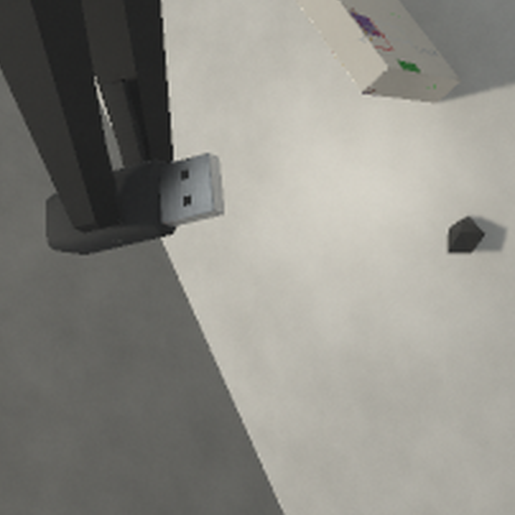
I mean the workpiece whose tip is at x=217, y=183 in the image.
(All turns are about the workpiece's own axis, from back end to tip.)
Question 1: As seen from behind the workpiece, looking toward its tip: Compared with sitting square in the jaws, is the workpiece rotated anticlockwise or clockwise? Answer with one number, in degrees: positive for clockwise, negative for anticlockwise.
-18

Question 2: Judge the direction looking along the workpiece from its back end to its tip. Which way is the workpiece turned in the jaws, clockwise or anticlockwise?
Anticlockwise

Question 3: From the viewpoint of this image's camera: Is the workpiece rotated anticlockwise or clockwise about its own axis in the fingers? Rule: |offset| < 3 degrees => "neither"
Clockwise
